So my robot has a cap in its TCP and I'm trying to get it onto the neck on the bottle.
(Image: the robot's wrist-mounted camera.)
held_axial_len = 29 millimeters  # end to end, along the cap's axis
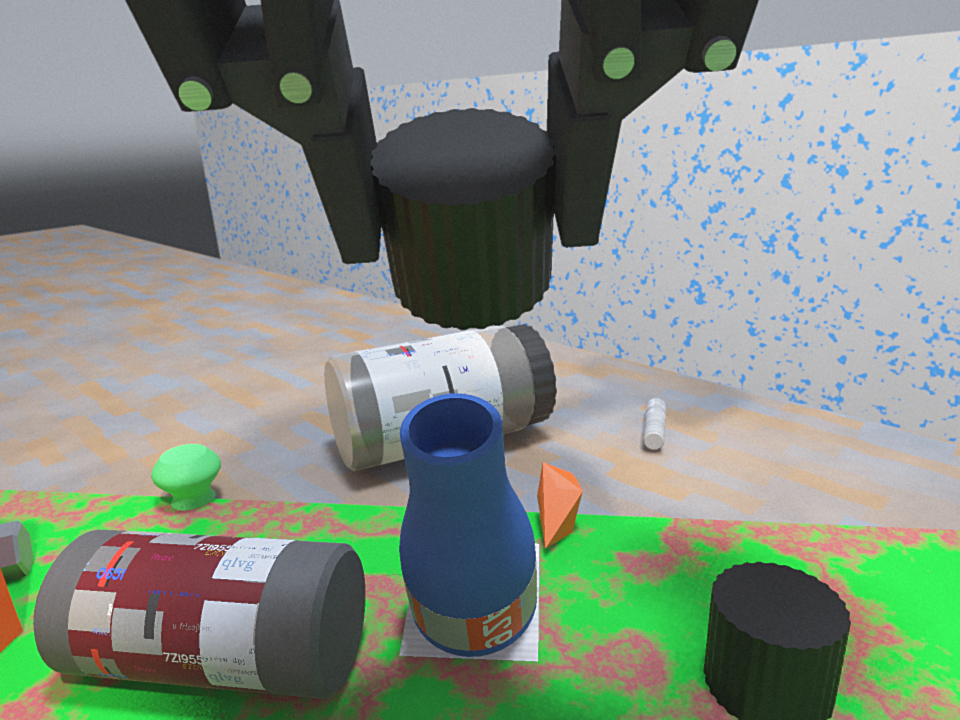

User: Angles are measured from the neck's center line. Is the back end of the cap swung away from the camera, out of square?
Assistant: No
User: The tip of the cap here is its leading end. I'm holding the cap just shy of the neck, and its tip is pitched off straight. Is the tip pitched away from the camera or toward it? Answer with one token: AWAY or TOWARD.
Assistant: AWAY
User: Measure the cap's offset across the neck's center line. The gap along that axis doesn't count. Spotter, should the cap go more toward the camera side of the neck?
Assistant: No
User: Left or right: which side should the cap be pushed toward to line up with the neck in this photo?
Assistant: left
